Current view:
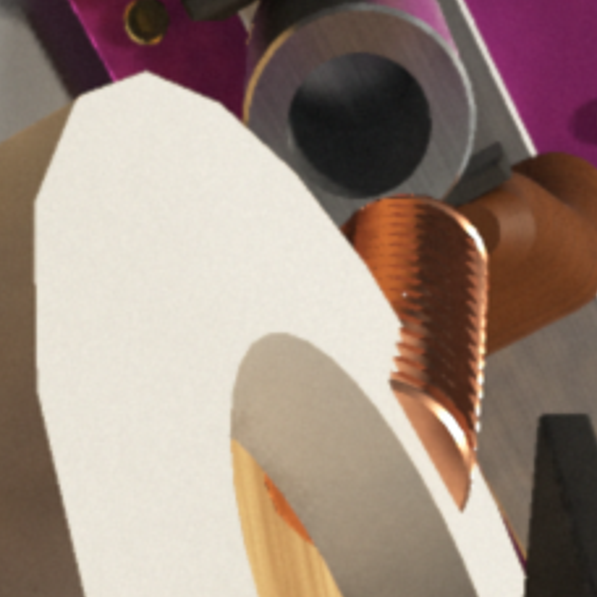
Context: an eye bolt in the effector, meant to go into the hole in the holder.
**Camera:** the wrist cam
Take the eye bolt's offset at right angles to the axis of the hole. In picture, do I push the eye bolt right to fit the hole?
No
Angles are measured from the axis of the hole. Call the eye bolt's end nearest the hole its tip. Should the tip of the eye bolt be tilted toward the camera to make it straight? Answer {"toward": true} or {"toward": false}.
{"toward": true}
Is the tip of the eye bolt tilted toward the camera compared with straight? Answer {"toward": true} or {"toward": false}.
{"toward": false}
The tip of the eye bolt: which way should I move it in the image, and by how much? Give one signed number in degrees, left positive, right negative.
8.1°
